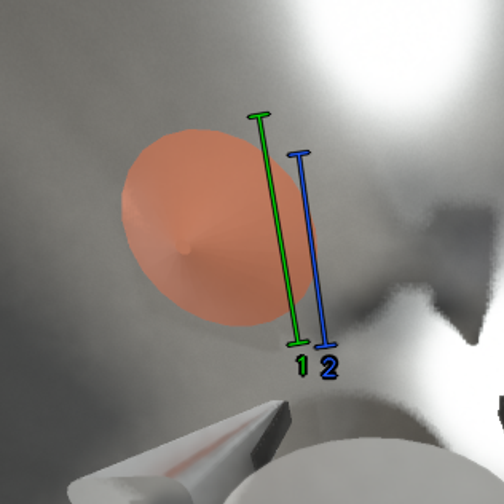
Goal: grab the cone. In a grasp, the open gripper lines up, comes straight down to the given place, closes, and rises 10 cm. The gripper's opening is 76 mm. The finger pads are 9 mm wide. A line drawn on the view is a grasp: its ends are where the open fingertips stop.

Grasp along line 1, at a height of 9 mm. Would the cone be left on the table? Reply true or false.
true
